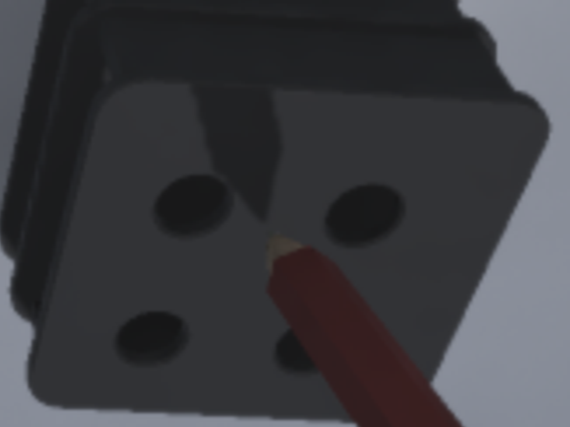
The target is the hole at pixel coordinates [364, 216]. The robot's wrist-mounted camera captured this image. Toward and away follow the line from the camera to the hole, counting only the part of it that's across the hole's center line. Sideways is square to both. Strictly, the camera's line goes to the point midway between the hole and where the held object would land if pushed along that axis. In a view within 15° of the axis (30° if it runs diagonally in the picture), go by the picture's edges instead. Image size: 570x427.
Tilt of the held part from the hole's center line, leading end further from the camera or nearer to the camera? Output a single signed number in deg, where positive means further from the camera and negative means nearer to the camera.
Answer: +11

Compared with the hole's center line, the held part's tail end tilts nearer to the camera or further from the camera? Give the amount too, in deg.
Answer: nearer, 11°

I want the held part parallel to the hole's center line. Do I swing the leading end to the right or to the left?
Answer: right

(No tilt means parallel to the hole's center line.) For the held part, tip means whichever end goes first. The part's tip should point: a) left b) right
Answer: b
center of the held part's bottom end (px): (269, 234)
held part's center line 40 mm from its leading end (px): (378, 384)
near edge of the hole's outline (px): (353, 191)
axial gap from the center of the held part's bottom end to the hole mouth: 1.7 mm
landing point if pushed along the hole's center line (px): (265, 225)
